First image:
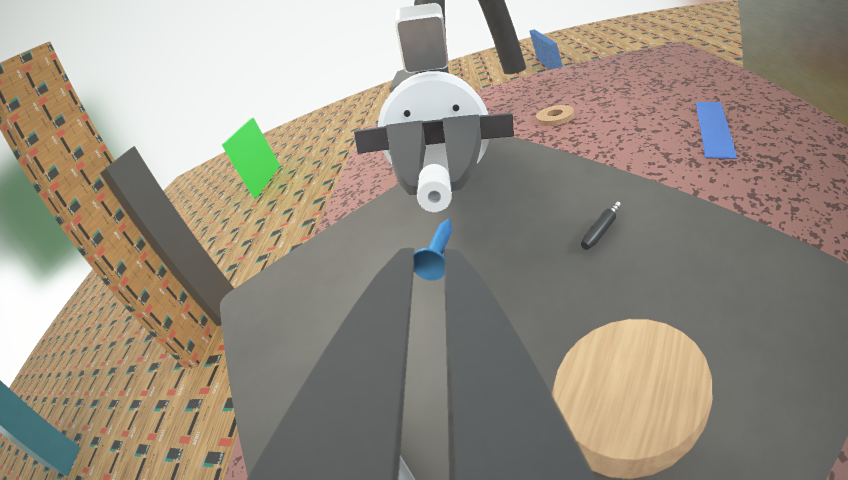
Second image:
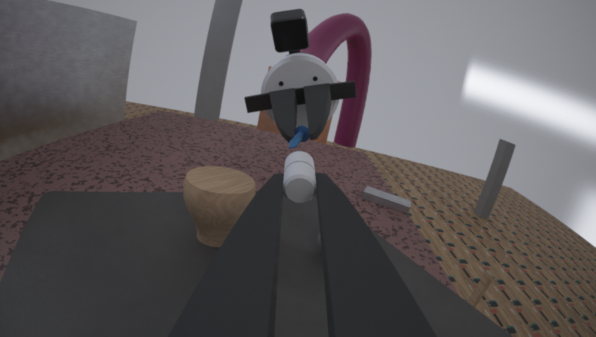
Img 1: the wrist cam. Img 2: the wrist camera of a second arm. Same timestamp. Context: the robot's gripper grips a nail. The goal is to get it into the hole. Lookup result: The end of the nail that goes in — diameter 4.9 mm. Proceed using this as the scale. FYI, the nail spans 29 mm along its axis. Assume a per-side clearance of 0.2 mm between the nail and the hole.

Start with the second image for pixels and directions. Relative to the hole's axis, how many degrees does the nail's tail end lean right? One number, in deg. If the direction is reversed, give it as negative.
15
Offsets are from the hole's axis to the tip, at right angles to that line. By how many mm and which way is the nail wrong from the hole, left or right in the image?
5.1 mm left
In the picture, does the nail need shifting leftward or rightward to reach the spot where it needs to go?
It needs shifting rightward.
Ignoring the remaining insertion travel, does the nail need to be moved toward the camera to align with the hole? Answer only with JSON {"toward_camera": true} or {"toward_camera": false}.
{"toward_camera": true}
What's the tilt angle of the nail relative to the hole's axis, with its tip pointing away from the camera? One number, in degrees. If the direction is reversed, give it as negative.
-3
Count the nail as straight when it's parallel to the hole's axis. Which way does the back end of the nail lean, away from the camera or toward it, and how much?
Away from the camera, 3 degrees.
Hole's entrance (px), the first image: (434, 196)
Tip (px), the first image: (449, 218)
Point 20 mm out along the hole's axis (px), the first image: (434, 217)
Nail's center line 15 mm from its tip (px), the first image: (439, 241)
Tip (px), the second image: (289, 148)
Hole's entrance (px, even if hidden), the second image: (299, 164)
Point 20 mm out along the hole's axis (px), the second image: (299, 147)
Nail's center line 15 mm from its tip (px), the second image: (296, 140)
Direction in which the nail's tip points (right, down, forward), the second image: [-0.25, 0.39, -0.89]
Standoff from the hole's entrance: 21.1 mm
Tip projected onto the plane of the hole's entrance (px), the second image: (288, 165)
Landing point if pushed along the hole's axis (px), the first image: (447, 197)
